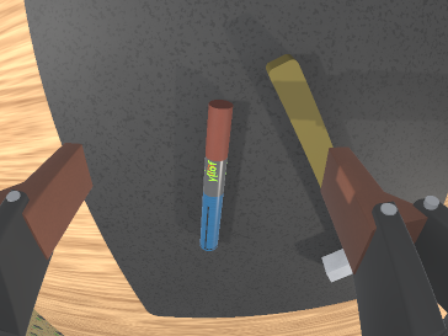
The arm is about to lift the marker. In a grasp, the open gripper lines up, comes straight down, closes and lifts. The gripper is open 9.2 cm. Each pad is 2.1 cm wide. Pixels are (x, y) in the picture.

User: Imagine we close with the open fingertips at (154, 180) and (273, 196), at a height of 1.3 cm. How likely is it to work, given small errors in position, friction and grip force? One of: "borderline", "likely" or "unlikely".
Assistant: borderline
